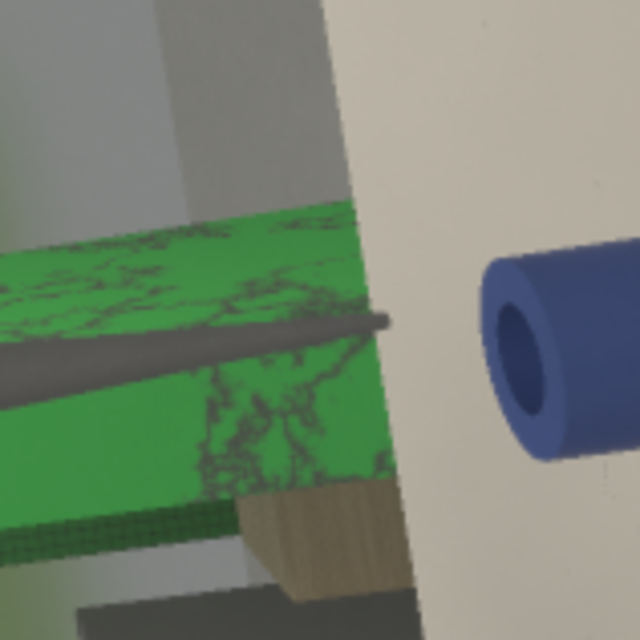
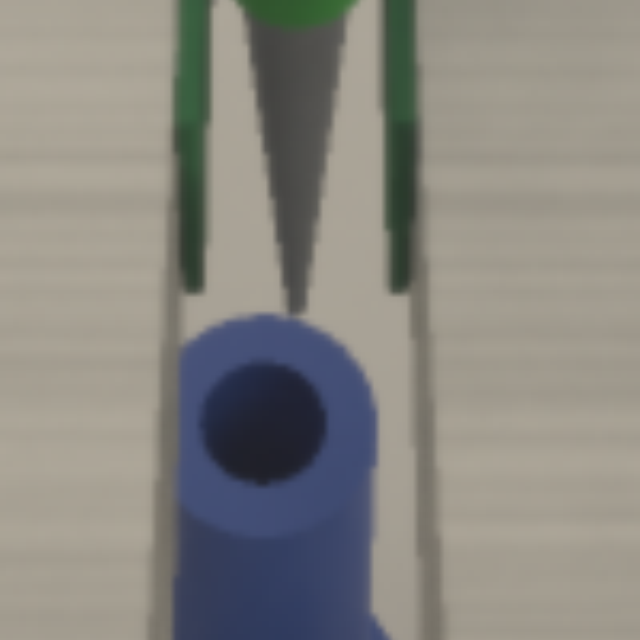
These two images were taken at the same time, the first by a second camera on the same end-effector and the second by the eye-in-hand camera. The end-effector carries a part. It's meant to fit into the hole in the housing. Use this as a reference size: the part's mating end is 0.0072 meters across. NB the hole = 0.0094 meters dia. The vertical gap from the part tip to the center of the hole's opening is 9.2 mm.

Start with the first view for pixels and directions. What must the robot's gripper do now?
Move the part 4.7 mm toward the bottom of the picture and 0.8 mm nearer to the camera. Then guide it straight in.
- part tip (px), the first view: (387, 320)
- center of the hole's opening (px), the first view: (520, 359)
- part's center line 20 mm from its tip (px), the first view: (143, 355)
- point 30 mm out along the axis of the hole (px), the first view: (146, 412)
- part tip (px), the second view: (295, 307)
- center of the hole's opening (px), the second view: (263, 422)
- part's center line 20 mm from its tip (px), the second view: (295, 160)
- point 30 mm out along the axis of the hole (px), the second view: (259, 210)
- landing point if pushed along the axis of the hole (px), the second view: (295, 368)
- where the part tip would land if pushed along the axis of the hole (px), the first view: (503, 303)
